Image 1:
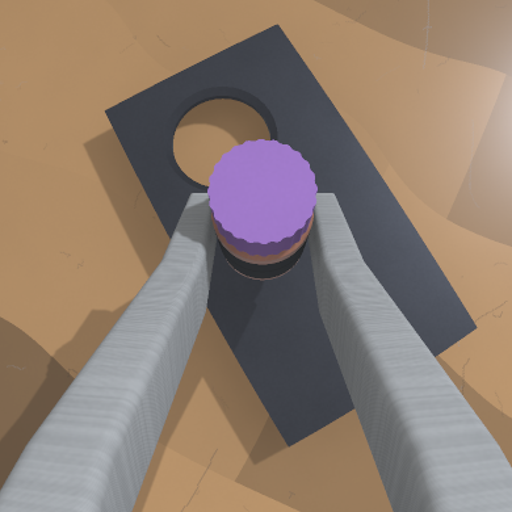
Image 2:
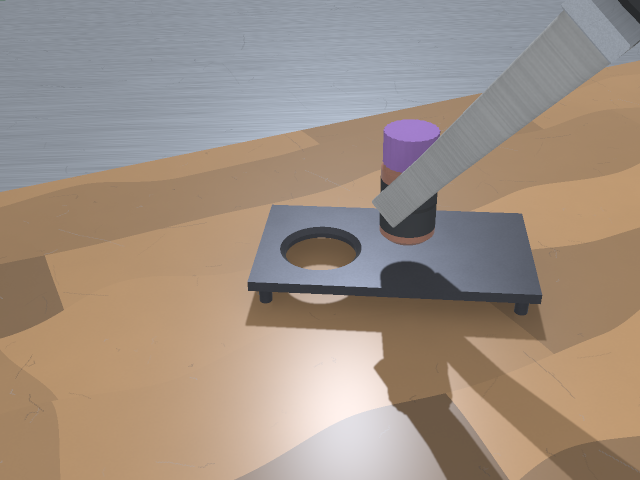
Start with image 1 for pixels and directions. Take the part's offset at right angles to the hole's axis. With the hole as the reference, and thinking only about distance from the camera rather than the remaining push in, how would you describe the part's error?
Closer to the camera than the target

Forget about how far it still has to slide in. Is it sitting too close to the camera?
Yes

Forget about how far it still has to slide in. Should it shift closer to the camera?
No

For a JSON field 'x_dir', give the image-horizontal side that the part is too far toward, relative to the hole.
right

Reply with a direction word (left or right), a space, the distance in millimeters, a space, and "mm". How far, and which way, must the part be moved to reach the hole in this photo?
left 8 mm
